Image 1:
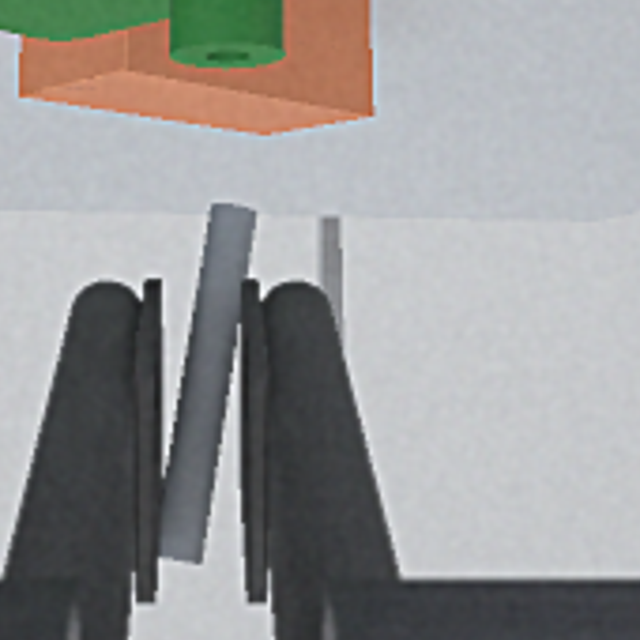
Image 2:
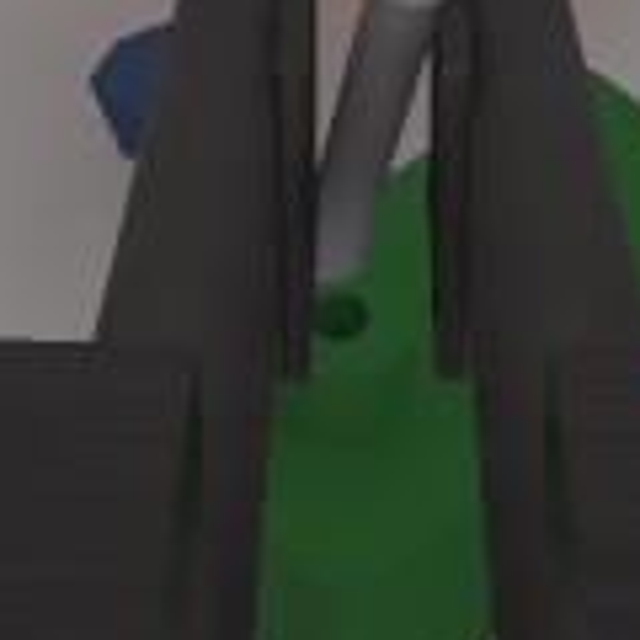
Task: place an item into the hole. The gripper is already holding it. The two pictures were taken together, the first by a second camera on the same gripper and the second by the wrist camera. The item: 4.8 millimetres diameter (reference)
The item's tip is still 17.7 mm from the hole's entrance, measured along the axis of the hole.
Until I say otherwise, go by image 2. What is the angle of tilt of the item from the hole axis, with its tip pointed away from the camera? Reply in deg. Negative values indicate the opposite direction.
7
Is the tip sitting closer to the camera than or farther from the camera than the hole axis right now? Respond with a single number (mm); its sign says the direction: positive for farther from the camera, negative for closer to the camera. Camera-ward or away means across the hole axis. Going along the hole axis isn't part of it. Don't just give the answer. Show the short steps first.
Image 2: tip at [328, 254], hole at [339, 315]
Image 1: tip at [234, 209], hole at [227, 56]
Let g be the gap along the axis, d the offset away from image 2's camera, and s the offset to the right in image 2
s ≈ -0.7 mm
In image 2 it looks 4.7 mm out along the axis: 0.59 g + 0.81 d = 4.7
In image 1 it looks 15.7 mm out along the axis: 0.97 g + 0.22 d = 15.7
Solving: g = 17.8 mm, d = -7.2 mm
Answer: -7.2
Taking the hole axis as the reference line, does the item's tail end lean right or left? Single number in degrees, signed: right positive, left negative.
10
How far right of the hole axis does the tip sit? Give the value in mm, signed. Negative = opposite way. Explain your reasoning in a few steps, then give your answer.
Tip at [328, 254], hole at [339, 315]
Gap along the axis ≈ 17.7 mm
Pushed straight in, it lands at [333, 385]
Its miss has a component of 8.0 px left
Scale that way ≈ 12.17 px/mm
Offset = 8.0 / 12.17 = 0.7 mm
Answer: -0.7
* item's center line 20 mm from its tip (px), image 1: [201, 408]
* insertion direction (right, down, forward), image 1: [-0.01, -0.98, 0.21]
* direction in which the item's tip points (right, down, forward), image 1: [0.17, -0.93, 0.33]
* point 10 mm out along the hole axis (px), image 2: [336, 243]
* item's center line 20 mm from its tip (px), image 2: [373, 104]
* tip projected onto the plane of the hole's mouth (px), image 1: [232, 41]
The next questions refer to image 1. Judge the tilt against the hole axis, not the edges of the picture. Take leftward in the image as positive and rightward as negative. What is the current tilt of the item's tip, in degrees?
-10°
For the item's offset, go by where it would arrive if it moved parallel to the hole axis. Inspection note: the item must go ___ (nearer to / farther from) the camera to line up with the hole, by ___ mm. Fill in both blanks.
Farther from, 7.2 mm
